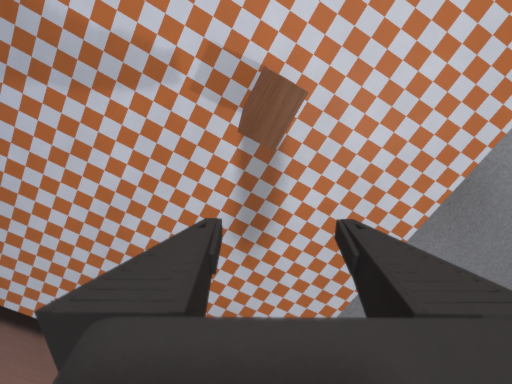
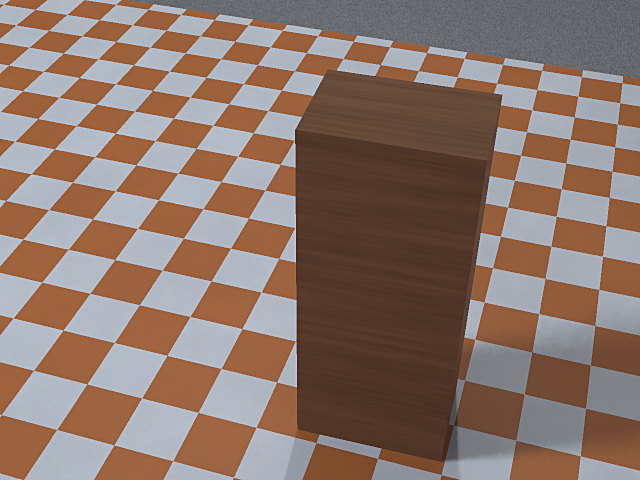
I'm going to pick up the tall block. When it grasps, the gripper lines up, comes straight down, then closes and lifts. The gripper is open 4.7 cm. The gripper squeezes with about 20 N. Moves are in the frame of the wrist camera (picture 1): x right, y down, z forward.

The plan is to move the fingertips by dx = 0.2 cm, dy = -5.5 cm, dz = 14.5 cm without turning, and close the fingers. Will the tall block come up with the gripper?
No

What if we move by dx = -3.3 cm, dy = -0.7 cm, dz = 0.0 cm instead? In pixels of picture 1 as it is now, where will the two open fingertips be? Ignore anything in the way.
(144, 210) and (256, 211)

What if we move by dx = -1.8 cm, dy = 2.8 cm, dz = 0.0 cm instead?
(180, 294) and (293, 294)

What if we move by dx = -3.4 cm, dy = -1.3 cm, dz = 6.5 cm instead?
(180, 194) and (254, 194)

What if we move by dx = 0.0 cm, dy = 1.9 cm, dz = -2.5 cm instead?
(214, 294) and (354, 295)
